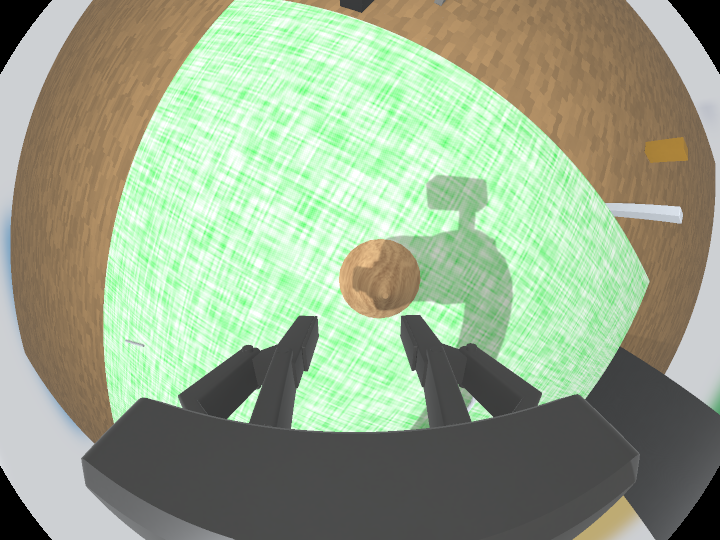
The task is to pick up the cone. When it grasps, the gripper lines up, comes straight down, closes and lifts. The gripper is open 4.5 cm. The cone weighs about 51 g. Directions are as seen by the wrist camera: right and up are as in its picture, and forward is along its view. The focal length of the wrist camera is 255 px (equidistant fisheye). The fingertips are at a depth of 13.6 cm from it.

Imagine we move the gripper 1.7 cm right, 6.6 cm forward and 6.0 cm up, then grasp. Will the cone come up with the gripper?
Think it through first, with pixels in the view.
Open fingertips: (353, 233) and (408, 233)
Their height above the table: 3.2 cm
Way in: clear.
Between the pads: nothing. They close 2.5 cm to the side of it.
Answer: No.

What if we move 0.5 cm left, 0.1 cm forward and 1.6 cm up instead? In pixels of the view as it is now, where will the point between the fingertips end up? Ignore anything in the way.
(350, 297)

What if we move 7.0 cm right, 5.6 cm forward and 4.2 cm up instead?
(448, 256)

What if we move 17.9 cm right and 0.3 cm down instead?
(592, 314)

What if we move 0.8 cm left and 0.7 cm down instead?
(345, 339)
